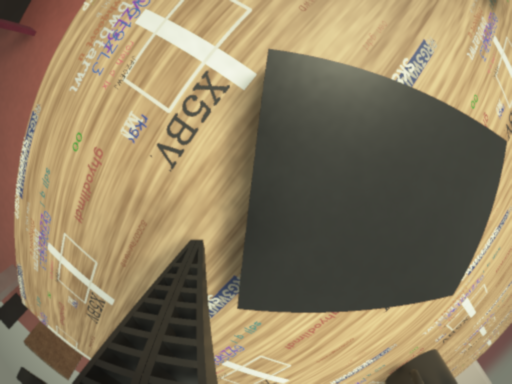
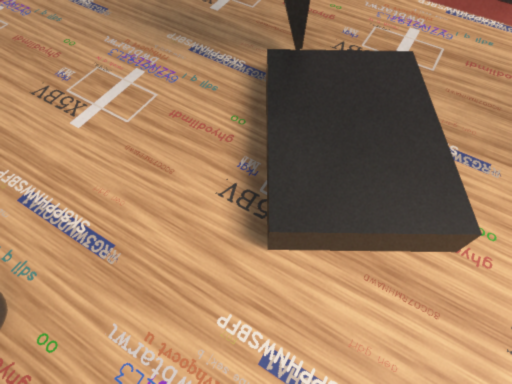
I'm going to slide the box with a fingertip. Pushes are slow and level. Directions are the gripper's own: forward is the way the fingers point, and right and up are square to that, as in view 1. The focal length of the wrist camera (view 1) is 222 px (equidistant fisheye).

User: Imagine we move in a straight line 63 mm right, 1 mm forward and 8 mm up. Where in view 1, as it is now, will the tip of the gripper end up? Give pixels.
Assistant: (330, 226)

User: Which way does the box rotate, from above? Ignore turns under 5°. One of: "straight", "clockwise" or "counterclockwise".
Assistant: straight

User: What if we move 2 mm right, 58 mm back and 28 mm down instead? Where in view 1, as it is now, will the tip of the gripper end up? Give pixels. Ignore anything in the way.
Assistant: (192, 382)

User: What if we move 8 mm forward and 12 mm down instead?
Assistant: (204, 251)
